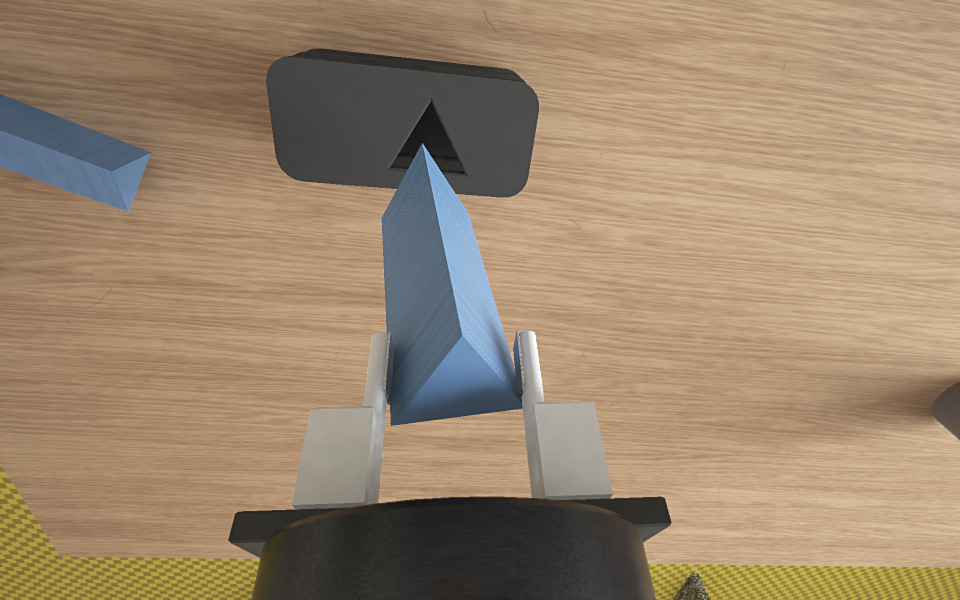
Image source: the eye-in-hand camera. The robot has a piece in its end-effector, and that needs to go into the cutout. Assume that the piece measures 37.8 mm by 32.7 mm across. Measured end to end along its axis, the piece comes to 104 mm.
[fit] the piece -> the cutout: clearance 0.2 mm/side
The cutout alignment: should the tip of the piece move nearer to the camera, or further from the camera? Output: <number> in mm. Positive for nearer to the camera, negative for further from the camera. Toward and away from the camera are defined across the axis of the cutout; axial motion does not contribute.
7

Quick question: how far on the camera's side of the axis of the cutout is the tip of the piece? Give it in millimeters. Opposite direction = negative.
-7

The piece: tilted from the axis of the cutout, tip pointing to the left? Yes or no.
Yes

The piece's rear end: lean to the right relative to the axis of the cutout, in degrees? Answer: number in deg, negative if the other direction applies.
9

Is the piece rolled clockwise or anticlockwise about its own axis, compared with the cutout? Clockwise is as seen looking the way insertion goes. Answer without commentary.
Anticlockwise

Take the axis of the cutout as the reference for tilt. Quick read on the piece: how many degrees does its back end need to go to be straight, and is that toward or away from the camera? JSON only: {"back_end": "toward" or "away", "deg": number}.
{"back_end": "toward", "deg": 9}

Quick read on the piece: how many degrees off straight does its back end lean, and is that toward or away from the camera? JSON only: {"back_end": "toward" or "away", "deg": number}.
{"back_end": "away", "deg": 9}

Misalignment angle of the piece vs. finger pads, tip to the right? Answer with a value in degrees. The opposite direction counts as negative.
-8
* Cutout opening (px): (428, 149)
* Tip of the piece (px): (424, 192)
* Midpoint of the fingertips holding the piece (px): (454, 340)
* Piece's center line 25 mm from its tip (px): (430, 225)
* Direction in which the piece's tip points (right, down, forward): [-0.18, -0.67, 0.72]
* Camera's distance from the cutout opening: 24.1 cm
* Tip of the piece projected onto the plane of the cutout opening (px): (428, 163)
